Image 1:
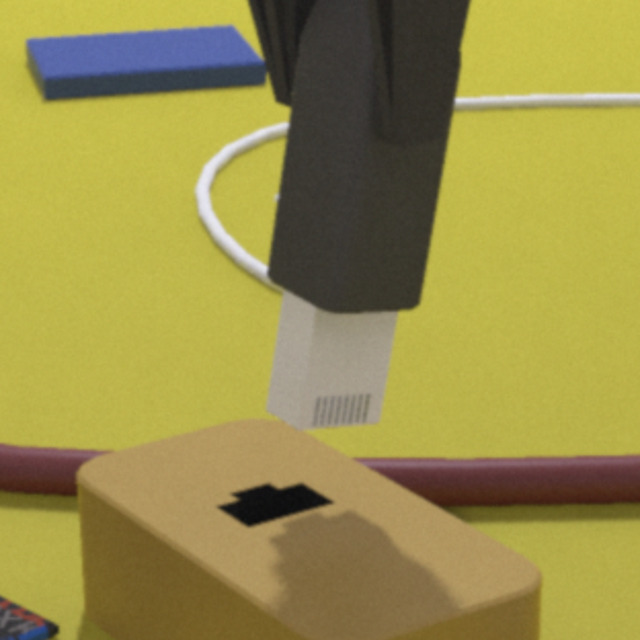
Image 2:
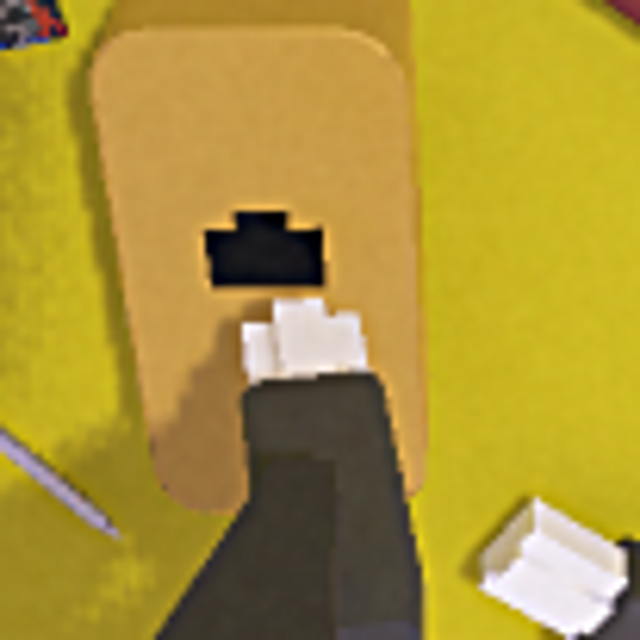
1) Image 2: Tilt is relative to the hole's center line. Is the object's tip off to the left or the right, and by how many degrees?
The left, 10°

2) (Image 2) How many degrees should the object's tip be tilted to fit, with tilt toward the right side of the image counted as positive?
10°

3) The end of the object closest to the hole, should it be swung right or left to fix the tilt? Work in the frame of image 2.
It should be swung right.

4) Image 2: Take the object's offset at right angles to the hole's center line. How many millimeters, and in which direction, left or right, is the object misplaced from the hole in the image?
5 mm, right

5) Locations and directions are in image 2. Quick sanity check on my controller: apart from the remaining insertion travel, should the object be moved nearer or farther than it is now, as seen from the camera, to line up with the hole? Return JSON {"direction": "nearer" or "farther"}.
{"direction": "nearer"}

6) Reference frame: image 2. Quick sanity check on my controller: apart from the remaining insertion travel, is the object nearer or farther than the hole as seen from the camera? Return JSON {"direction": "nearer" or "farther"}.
{"direction": "farther"}
